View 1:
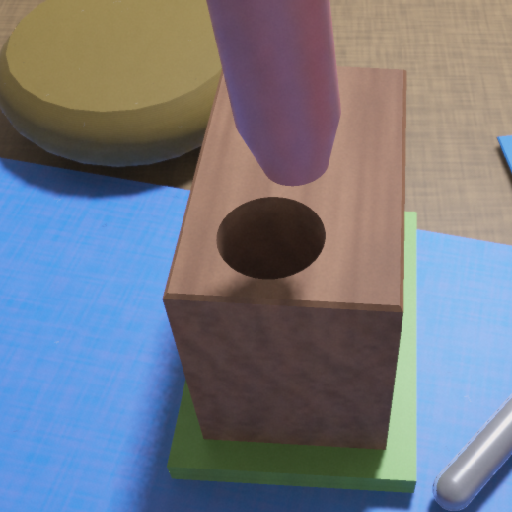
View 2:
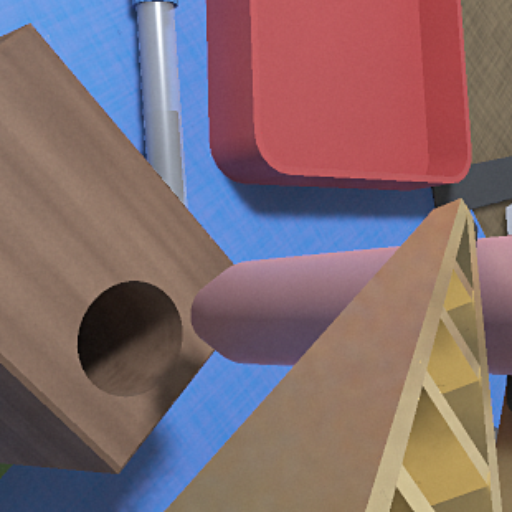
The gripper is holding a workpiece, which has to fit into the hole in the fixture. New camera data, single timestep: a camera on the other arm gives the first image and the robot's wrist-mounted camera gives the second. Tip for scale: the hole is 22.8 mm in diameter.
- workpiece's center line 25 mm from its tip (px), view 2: (292, 310)
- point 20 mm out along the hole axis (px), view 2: (191, 334)

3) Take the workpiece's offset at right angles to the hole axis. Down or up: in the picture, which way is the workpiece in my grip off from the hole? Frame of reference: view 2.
up

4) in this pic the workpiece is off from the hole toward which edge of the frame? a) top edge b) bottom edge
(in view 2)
a

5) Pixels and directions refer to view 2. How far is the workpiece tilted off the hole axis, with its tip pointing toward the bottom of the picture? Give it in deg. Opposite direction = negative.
-2

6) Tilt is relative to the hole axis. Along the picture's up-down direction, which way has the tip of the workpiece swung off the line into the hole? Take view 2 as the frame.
Upward
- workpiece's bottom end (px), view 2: (219, 312)
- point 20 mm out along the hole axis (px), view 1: (264, 166)
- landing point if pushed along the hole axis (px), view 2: (155, 317)
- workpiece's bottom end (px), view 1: (296, 164)
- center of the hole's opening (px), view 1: (271, 236)
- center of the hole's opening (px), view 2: (132, 338)

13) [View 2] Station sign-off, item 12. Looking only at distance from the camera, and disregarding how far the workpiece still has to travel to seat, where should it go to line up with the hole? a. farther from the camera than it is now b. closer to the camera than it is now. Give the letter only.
b

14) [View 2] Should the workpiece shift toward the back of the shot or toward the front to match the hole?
Toward the front
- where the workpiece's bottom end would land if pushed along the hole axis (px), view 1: (300, 240)
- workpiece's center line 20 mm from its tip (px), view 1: (280, 71)

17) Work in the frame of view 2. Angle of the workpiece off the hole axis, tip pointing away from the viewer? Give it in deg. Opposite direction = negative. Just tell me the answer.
+6

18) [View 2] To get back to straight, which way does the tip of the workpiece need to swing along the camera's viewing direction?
Toward the camera
